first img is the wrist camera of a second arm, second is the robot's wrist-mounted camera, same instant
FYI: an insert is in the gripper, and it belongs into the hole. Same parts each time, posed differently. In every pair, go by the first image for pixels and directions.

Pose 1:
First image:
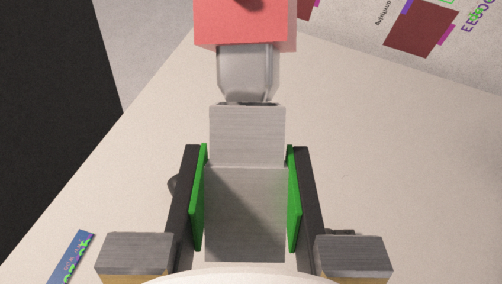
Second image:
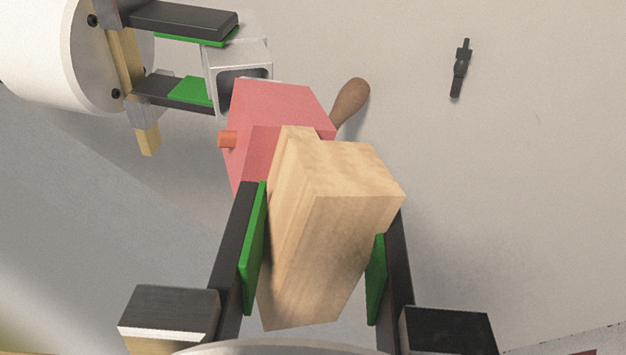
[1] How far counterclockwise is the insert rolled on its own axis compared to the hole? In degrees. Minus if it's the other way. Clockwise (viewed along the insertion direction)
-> -14.2
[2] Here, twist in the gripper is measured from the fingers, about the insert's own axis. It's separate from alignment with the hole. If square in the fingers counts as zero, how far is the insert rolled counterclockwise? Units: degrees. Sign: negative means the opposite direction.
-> -14.3

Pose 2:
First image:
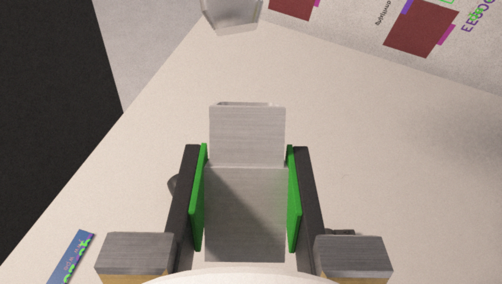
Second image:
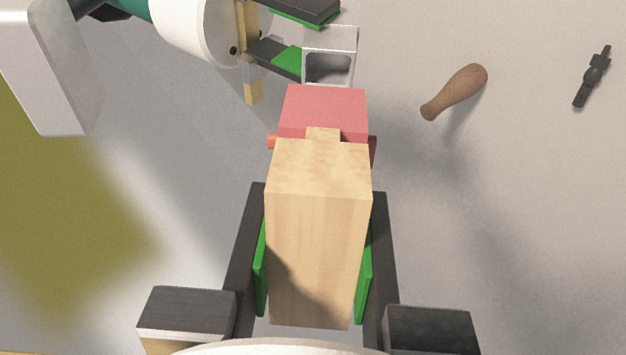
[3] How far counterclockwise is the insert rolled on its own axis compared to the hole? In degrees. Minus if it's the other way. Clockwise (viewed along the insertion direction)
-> 0.0
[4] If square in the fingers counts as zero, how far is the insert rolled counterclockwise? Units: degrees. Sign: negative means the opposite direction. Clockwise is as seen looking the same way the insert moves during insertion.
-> 0.0

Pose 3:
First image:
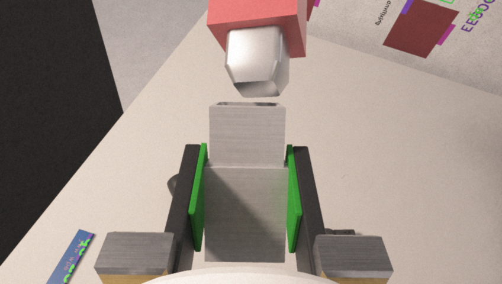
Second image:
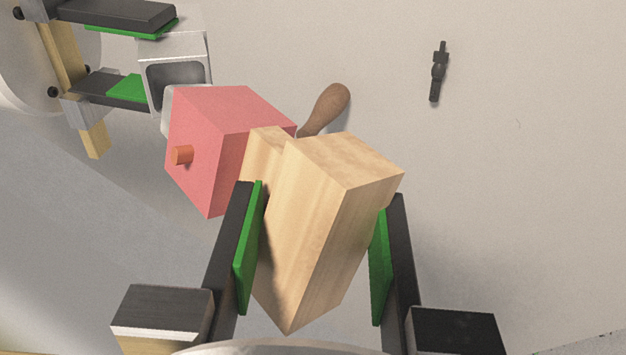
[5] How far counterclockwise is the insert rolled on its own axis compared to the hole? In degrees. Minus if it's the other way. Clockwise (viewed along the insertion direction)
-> -16.7
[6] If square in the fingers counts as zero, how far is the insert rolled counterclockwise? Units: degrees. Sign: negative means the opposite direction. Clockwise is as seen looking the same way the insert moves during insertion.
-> -19.0
